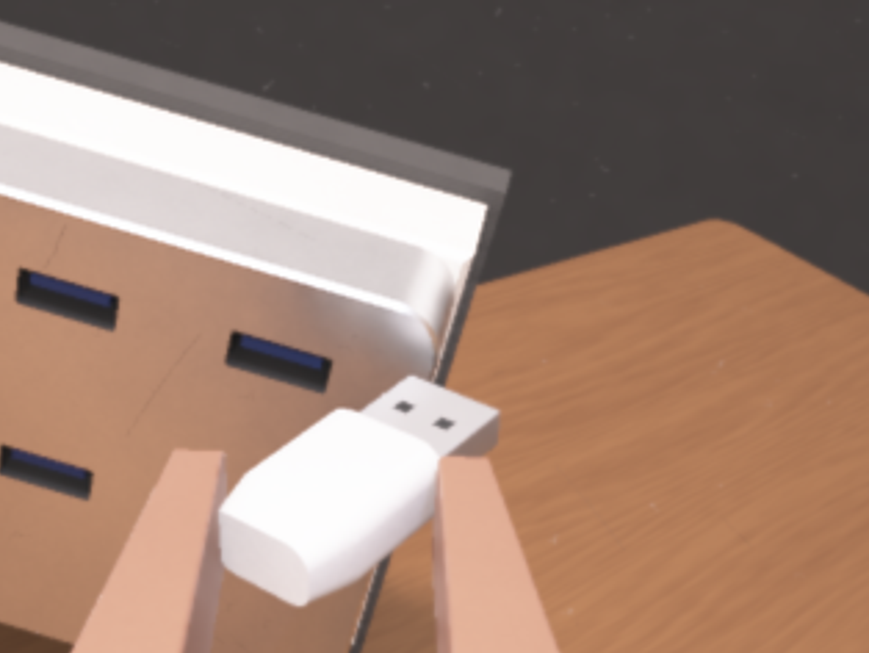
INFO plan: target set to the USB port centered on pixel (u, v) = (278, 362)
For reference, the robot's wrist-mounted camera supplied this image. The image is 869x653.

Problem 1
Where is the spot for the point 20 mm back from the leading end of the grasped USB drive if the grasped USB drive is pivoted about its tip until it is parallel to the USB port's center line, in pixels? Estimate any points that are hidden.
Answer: [431, 507]

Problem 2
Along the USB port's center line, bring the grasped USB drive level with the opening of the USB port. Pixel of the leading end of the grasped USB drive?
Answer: [461, 378]

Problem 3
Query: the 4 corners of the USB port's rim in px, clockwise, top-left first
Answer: [231, 329], [333, 359], [324, 394], [224, 365]

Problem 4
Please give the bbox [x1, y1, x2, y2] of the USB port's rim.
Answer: [224, 329, 333, 394]

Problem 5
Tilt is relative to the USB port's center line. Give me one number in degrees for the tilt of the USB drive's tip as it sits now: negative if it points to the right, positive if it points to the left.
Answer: -25.9°

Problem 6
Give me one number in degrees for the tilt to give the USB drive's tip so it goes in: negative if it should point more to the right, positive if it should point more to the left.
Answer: +25.9°

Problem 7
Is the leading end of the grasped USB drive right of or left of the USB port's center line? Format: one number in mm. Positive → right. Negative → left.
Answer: 20

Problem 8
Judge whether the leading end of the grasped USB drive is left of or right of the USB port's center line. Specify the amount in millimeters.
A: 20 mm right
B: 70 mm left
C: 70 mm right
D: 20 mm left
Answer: A

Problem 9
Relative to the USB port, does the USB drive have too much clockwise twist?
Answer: No.

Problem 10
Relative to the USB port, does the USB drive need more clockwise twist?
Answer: Yes.

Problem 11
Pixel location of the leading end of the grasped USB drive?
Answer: [454, 408]

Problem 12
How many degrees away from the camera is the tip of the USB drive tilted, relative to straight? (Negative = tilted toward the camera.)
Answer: -13.6°

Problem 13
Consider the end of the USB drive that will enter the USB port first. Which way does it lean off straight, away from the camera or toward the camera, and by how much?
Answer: Toward the camera, 13.6°

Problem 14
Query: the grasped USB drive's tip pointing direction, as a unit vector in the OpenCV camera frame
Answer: [0.63, -0.50, 0.59]

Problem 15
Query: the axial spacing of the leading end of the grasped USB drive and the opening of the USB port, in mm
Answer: 7 mm

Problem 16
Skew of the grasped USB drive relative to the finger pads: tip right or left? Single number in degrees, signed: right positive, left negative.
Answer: 37.4

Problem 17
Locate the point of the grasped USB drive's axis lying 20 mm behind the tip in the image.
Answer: [339, 497]

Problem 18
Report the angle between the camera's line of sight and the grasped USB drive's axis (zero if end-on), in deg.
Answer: 46.7°
